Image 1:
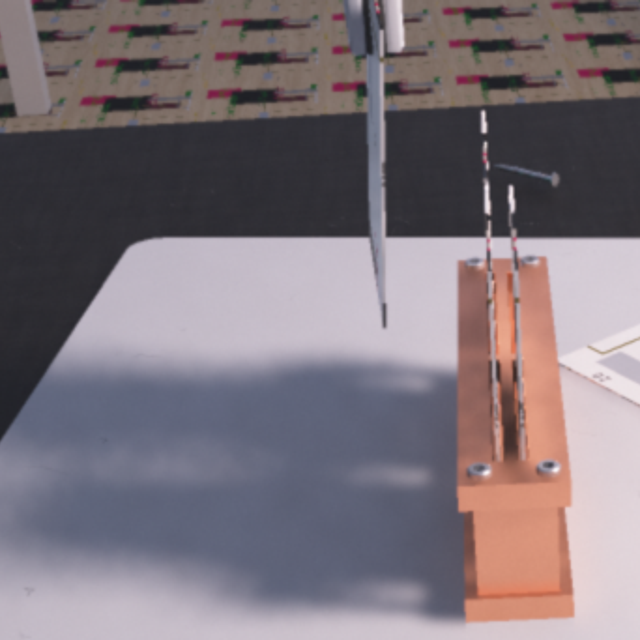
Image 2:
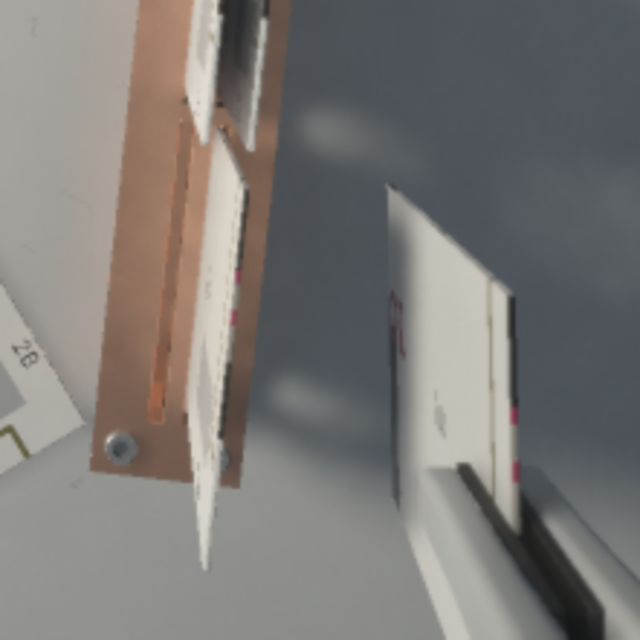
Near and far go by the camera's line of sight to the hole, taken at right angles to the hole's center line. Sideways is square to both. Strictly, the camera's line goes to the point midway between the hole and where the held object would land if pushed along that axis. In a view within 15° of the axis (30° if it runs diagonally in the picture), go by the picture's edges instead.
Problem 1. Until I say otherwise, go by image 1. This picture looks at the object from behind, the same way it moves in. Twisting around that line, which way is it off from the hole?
Counterclockwise.
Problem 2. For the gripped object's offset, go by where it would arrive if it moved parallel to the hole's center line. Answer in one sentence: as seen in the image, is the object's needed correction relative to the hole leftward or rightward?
Its needed correction is rightward.
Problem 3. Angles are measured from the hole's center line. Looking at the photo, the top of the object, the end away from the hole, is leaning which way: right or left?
right
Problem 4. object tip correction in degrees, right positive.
4
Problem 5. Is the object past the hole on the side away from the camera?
Yes
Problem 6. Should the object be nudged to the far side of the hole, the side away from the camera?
No
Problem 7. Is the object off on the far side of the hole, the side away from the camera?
Yes
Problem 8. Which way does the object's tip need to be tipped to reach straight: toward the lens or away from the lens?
Toward the lens, by 4°.
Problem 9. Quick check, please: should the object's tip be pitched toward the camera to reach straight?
Yes
